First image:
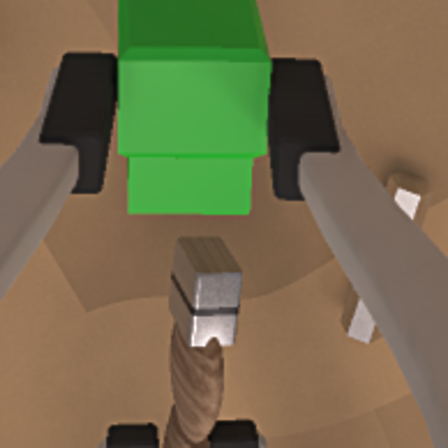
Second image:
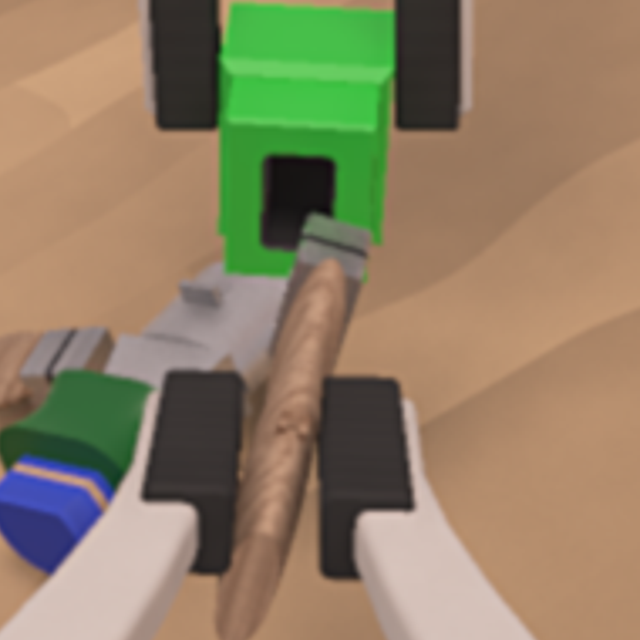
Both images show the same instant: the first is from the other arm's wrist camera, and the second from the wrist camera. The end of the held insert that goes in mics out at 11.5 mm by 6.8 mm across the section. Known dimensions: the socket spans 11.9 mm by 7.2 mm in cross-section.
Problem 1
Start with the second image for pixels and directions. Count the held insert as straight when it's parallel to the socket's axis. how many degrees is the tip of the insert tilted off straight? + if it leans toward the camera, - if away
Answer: -6.9°
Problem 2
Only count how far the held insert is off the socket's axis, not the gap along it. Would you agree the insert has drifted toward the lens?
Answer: Yes
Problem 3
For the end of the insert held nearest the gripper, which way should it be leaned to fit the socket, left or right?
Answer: right
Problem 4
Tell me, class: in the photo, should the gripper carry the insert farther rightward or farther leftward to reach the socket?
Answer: It should carry it farther leftward.
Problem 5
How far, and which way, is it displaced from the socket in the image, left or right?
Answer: 3.6 mm right
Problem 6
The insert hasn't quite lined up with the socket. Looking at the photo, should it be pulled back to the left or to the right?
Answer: It should be pulled back to the left.
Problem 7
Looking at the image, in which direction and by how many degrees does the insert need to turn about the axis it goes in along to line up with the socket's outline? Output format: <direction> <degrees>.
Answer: counterclockwise 12.5
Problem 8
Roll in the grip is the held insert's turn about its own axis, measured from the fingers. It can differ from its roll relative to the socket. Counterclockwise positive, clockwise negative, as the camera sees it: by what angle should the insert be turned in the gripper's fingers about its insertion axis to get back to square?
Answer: 13.2°
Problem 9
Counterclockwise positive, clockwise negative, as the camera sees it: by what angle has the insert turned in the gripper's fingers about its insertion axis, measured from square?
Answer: -13.2°
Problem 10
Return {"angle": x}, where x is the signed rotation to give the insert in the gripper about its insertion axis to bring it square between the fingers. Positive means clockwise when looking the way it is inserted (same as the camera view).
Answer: {"angle": -13.2}
